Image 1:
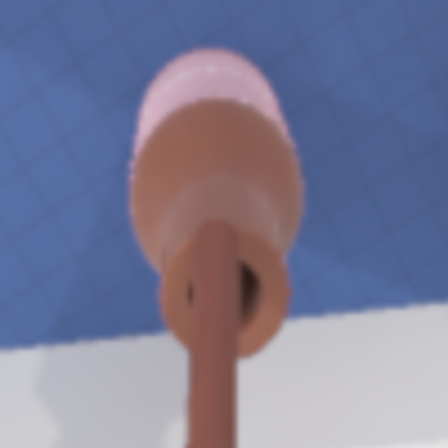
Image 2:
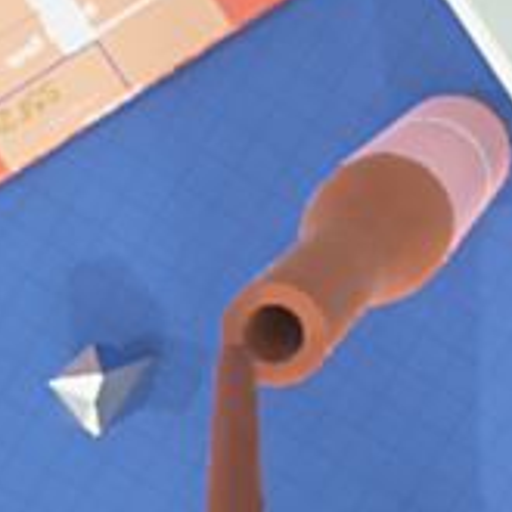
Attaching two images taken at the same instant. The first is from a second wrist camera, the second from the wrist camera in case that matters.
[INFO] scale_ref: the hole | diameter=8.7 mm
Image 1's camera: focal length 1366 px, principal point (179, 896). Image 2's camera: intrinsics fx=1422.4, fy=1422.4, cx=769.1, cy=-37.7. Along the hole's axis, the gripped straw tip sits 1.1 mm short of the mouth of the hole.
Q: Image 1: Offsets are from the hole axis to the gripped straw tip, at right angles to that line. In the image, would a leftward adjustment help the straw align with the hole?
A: No
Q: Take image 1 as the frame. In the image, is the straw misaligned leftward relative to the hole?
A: Yes
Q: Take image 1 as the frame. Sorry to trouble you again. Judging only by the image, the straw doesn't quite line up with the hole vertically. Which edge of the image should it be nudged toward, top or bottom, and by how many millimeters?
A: Bottom, 6.3 mm
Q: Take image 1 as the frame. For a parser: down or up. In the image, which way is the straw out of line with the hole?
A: up
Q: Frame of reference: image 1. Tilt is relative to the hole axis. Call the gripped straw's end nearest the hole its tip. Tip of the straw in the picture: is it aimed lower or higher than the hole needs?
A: higher
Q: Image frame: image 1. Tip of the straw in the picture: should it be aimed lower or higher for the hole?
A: lower
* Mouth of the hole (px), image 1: (225, 296)
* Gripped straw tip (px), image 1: (217, 240)
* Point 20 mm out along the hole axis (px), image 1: (229, 345)
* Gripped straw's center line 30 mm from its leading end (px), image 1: (211, 416)
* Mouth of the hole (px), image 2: (273, 333)
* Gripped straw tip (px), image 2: (235, 362)
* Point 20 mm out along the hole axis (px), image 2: (221, 386)
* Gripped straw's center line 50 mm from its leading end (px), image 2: (234, 455)
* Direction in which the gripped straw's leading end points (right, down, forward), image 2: [-0.35, 0.06, 0.93]
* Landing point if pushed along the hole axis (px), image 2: (237, 359)
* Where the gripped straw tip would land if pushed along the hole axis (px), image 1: (217, 238)
